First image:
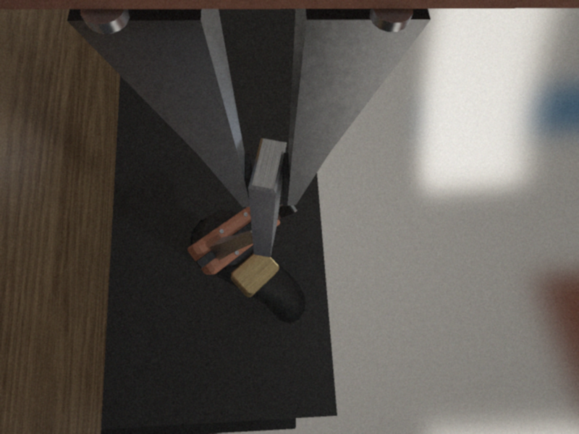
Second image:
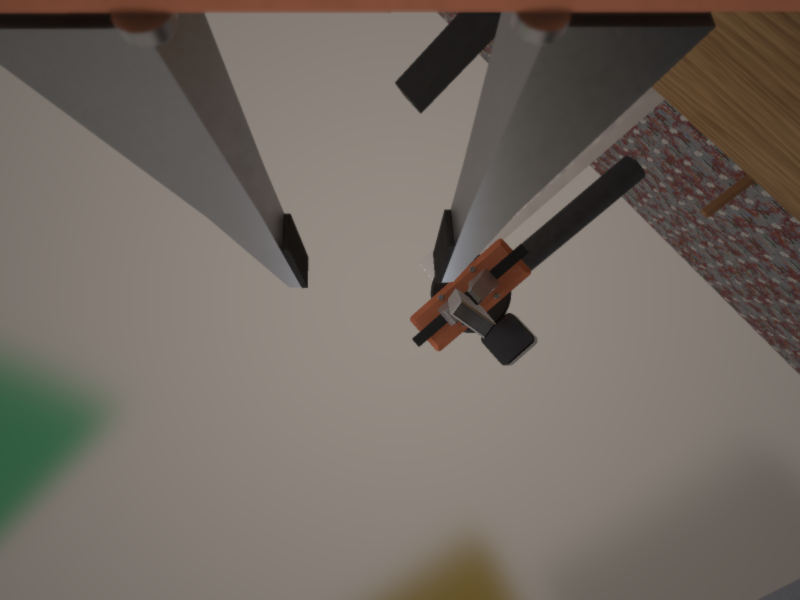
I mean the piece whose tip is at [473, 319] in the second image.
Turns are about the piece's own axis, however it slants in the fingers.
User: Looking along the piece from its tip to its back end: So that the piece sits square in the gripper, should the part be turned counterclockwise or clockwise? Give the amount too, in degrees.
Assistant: 12° clockwise
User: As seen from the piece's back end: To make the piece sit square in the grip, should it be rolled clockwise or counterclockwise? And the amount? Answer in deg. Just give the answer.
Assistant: 12° counterclockwise
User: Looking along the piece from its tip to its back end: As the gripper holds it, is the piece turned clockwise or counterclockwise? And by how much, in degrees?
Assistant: 12° counterclockwise
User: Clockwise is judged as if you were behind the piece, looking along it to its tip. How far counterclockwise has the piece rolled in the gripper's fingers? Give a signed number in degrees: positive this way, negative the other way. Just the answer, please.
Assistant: -12
